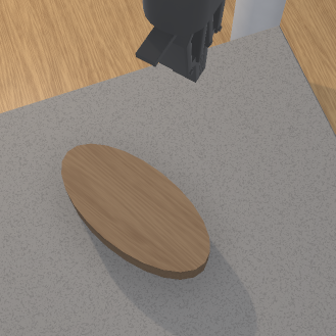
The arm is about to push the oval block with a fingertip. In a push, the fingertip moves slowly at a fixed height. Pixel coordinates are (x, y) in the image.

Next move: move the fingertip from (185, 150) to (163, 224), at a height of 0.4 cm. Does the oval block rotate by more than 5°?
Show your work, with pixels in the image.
In the image, it goes mostly down.
The center of mass is at (134, 210). Projected to the push's height, it's at (135, 214).
The push's line passes right of the center of mass.
Pushing down, right of the center of mass, turns it clockwise.
Answer: Yes
